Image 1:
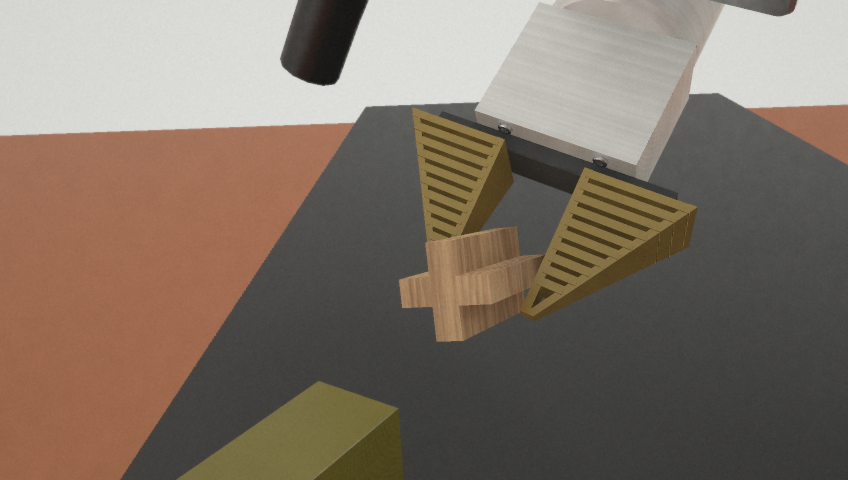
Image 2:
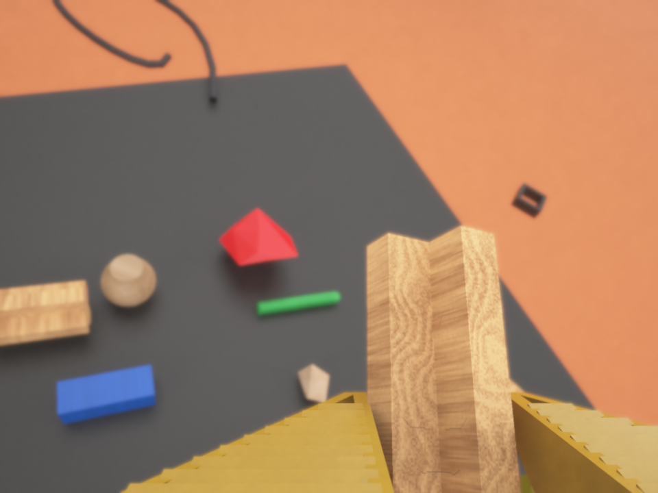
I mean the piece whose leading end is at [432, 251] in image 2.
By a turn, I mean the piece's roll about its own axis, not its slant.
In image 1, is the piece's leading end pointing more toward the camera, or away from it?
toward
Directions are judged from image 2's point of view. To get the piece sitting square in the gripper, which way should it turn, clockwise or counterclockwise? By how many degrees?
26 deg counterclockwise
